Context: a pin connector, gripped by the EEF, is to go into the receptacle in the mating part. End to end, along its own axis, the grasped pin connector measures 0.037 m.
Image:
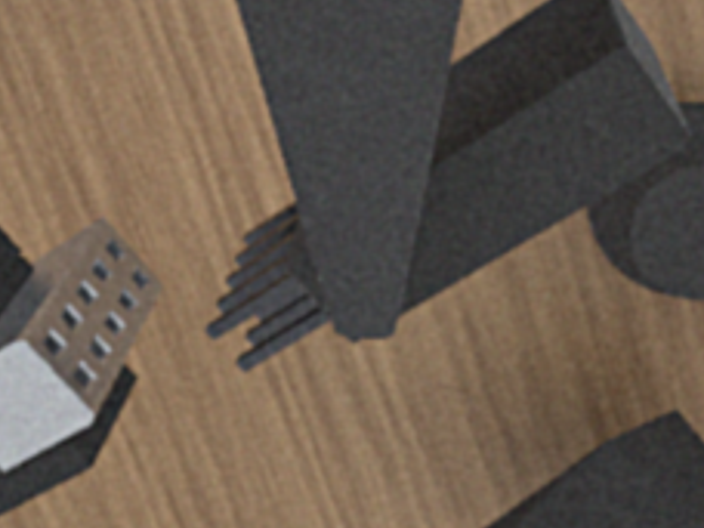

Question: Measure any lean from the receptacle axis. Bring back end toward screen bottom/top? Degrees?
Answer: Toward screen bottom, 3°
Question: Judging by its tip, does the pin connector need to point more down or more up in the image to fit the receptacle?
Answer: up
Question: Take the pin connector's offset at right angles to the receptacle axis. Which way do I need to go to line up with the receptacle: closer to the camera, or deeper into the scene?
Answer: Closer to the camera.
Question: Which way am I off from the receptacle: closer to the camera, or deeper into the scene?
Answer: Deeper into the scene.
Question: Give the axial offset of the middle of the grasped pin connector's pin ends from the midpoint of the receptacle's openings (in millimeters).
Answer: 11.1 mm
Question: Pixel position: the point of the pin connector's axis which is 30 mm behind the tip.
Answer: (558, 98)
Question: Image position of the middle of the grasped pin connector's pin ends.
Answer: (244, 298)
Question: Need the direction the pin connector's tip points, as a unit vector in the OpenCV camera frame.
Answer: [-0.79, 0.52, 0.33]
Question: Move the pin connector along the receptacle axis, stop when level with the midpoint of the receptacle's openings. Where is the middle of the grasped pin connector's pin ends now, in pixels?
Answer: (143, 355)
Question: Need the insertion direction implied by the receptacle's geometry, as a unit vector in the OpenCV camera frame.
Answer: [-0.81, 0.47, 0.35]
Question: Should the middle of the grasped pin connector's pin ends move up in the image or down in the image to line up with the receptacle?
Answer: up
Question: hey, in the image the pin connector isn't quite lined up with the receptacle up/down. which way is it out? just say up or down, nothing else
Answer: down
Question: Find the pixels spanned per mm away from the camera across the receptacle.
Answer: 7.4
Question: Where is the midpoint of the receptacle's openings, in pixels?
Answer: (101, 309)
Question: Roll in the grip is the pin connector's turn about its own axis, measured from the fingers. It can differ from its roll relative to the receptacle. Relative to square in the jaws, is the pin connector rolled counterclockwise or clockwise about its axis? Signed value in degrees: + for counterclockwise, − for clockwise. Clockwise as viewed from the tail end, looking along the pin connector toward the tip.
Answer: 0
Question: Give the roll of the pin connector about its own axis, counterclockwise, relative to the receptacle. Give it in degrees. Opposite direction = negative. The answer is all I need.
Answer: 0
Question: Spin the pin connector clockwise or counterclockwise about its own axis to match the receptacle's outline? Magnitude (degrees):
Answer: 0°
